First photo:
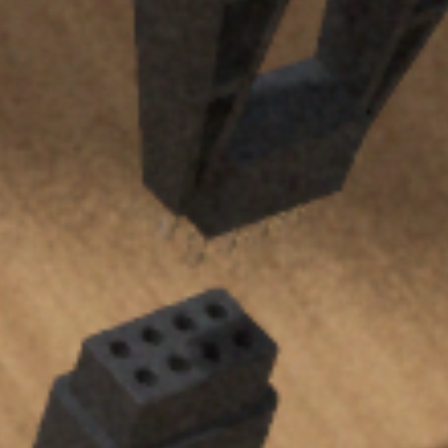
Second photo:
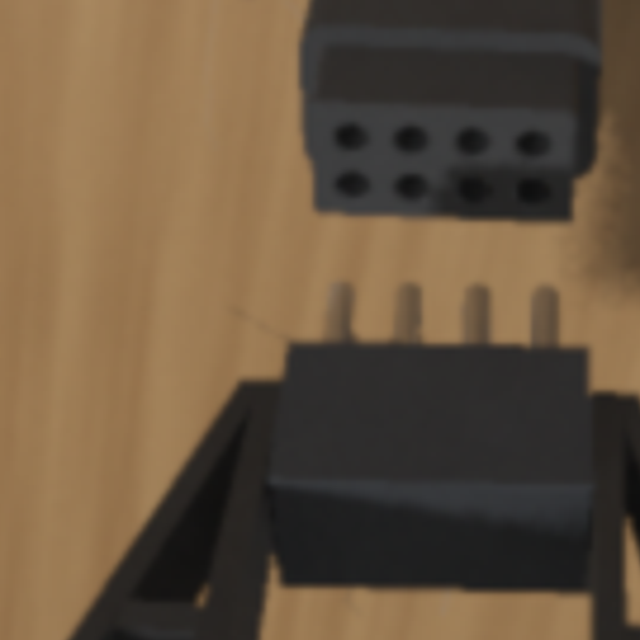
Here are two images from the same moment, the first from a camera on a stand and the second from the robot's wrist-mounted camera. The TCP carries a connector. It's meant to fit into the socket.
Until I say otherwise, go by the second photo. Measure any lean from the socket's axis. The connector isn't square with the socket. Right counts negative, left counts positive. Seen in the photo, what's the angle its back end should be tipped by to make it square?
2°
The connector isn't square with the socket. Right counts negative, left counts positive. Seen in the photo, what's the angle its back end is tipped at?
-2°
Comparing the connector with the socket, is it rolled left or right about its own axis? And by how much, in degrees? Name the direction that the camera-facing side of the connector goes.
left, 1°
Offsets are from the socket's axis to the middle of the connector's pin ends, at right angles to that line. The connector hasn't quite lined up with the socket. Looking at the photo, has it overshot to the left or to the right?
It has overshot to the right.
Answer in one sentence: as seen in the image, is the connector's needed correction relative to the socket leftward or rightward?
Its needed correction is leftward.
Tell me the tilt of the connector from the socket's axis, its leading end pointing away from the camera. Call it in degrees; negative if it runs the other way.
-3
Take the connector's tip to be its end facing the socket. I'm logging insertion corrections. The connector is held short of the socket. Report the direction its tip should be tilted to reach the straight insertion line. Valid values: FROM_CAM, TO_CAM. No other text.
FROM_CAM
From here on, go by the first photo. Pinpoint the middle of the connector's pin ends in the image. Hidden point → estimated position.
(226, 230)
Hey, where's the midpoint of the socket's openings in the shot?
(182, 342)
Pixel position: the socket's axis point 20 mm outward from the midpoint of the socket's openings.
(222, 222)
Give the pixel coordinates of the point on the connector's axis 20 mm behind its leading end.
(275, 109)
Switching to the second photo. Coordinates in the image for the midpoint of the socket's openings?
(442, 166)
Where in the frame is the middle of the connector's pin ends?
(444, 316)
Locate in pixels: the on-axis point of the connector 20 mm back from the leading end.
(431, 538)
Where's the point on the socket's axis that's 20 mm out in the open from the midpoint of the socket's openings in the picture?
(424, 336)
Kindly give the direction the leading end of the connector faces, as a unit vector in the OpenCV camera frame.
[0.04, -0.53, 0.84]
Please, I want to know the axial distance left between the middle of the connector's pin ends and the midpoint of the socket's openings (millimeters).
18.0 mm
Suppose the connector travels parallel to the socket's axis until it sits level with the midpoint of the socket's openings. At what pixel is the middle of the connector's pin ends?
(458, 165)
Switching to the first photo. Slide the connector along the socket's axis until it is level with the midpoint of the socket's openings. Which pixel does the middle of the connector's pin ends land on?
(190, 338)
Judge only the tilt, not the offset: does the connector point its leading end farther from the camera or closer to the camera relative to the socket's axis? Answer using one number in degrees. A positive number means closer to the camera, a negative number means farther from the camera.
-1
